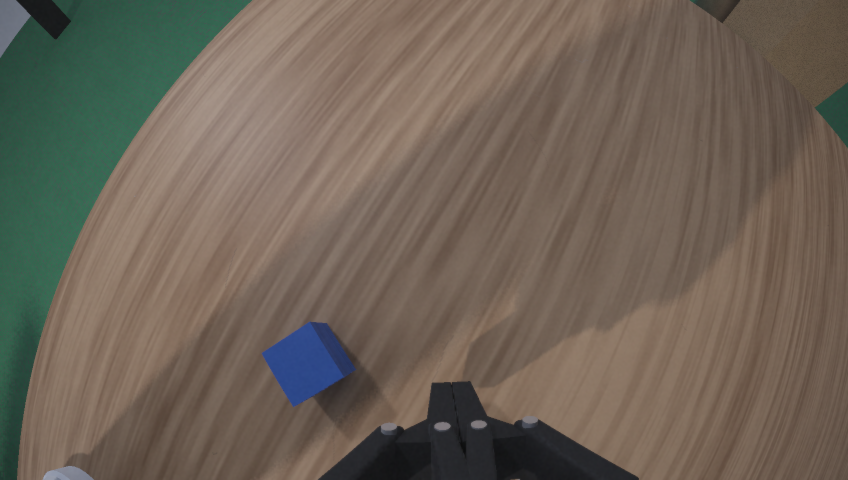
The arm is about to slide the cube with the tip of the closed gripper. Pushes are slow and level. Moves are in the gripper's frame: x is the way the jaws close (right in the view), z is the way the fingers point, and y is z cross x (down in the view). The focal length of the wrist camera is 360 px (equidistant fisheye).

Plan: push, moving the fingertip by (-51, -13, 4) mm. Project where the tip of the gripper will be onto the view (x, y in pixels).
(321, 367)

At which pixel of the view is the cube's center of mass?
(310, 362)

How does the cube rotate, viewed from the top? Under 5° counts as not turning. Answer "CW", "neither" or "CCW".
neither

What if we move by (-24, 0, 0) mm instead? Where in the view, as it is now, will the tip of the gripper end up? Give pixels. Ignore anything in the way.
(390, 401)

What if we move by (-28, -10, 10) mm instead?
(380, 368)

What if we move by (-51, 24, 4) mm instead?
(331, 443)
